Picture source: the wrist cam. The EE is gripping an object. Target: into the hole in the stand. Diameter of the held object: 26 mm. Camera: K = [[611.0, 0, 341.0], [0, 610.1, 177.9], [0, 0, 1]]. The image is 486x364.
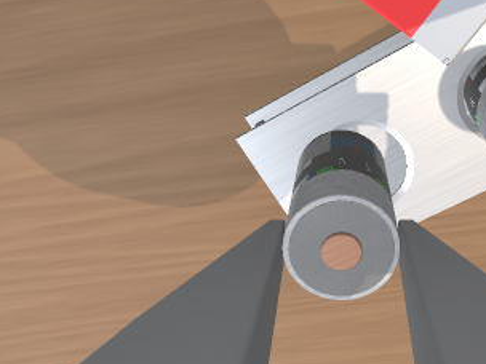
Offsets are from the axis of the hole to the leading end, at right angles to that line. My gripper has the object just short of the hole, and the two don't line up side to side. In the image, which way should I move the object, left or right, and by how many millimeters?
Right, 6 mm
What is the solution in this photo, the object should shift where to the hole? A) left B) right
B
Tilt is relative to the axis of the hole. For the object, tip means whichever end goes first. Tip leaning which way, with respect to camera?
Away from the camera.
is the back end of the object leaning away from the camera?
no
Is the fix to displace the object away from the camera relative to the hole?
Yes
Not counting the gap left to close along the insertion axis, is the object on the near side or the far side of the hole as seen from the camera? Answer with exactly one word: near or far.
near
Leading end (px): (341, 171)
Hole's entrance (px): (362, 168)
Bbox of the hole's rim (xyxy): [317, 126, 407, 208]
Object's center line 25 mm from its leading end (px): (341, 205)
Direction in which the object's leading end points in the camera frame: [0.00, -0.35, 0.94]
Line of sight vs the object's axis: 20 deg
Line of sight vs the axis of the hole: 25 deg
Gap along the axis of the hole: 5 mm
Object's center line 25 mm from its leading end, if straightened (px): (341, 212)
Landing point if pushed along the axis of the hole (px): (341, 164)
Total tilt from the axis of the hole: 5 deg
